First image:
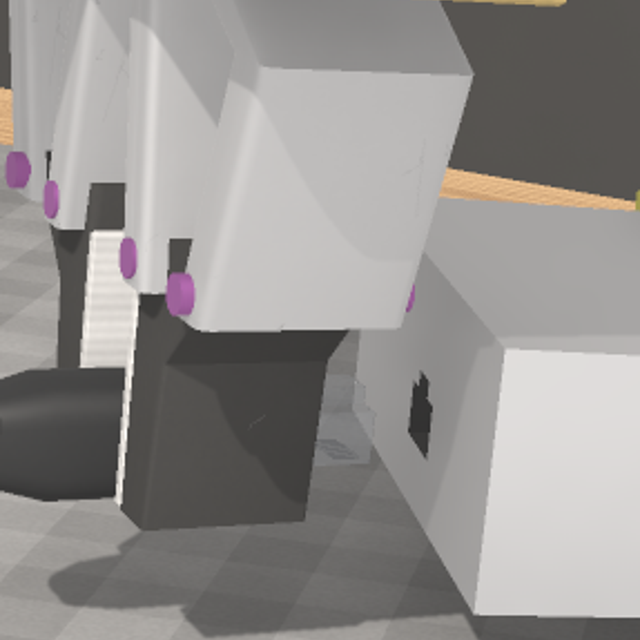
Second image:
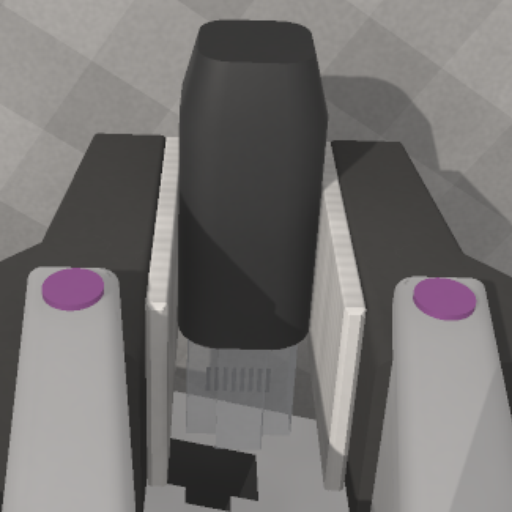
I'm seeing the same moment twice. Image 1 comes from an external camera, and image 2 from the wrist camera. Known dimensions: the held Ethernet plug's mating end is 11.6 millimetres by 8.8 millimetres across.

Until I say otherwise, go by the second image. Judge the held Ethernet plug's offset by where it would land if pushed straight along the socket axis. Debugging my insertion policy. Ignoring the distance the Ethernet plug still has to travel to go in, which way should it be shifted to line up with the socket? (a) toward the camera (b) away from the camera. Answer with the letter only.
a
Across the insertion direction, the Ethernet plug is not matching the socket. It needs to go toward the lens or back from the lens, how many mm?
Toward the lens, 1.5 mm.
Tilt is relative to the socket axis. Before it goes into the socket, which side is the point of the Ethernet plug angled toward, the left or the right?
It's angled toward the right.
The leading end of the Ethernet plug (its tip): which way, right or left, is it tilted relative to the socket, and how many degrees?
Right, 14°
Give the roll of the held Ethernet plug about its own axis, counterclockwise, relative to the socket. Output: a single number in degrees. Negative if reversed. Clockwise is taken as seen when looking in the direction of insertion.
-1
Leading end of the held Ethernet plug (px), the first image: [354, 423]
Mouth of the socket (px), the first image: [420, 419]
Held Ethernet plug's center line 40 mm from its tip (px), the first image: [36, 435]
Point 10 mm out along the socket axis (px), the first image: [340, 416]
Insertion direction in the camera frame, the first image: [0.95, 0.05, 0.32]
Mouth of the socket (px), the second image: [208, 467]
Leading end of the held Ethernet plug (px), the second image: [237, 414]
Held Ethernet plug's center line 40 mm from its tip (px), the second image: [253, 98]
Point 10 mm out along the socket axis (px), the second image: [231, 406]
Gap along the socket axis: 7.9 mm
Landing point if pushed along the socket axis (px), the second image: [219, 462]
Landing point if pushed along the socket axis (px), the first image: [417, 425]
